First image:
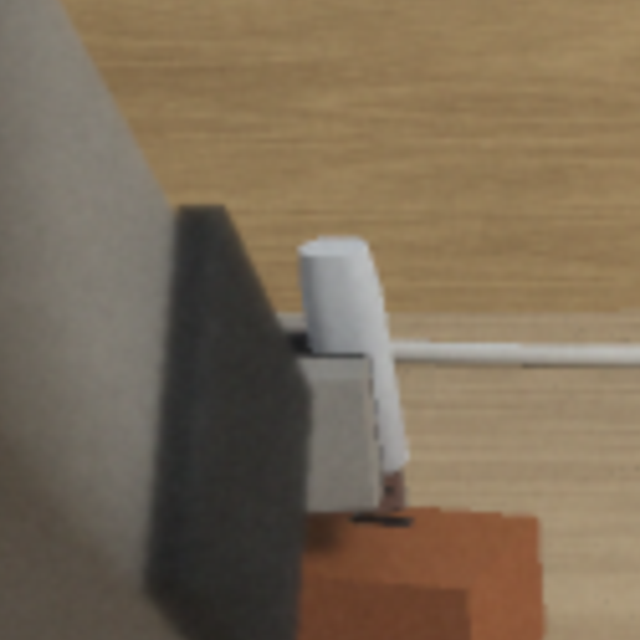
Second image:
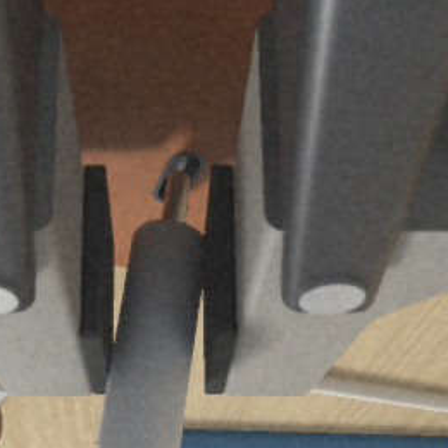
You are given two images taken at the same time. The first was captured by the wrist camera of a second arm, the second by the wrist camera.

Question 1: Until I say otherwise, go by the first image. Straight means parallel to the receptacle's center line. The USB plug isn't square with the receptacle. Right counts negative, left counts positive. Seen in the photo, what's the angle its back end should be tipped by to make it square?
-3°
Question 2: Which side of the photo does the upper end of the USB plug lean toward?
The left.
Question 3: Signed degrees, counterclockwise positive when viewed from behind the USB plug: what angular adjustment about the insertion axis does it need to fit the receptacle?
-17
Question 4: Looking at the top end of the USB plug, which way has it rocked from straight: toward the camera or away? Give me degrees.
Toward the camera, 8°
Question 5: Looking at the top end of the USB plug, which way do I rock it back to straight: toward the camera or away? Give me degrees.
Away from the camera, 8°
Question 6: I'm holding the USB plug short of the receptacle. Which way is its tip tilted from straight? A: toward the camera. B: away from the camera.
B
